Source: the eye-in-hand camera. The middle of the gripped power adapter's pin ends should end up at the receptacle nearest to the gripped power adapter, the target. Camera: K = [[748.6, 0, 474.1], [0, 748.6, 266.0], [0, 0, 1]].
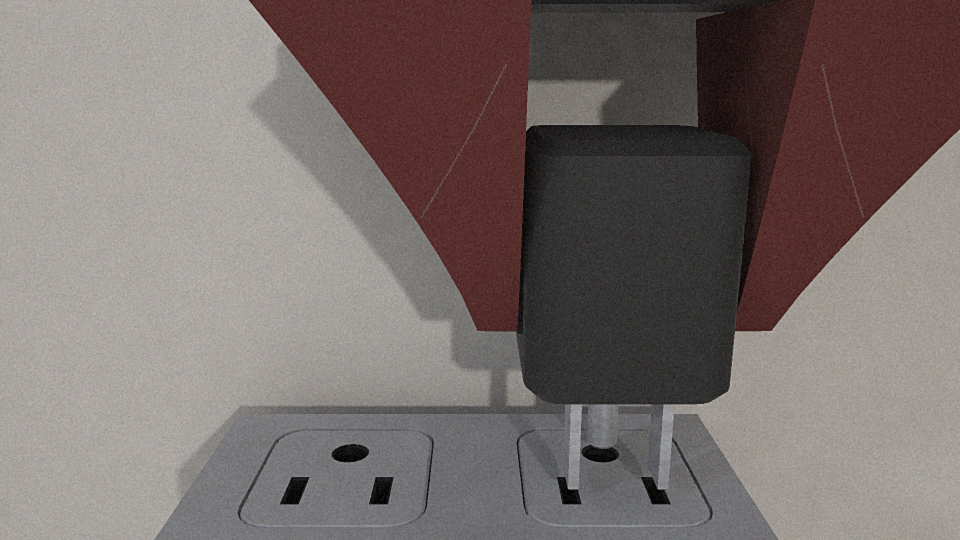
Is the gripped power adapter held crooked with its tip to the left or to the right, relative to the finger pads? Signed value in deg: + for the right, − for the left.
0.0

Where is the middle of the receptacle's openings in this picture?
(606, 472)

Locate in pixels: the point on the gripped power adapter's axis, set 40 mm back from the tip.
(621, 202)

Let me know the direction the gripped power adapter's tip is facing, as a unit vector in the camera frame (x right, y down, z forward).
[0.00, 0.97, 0.26]

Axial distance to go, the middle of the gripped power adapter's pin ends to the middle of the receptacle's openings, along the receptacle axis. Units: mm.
1.8 mm

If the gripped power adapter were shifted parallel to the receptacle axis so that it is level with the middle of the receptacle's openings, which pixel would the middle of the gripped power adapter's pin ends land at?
(607, 472)

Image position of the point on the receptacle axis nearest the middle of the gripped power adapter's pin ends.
(606, 461)
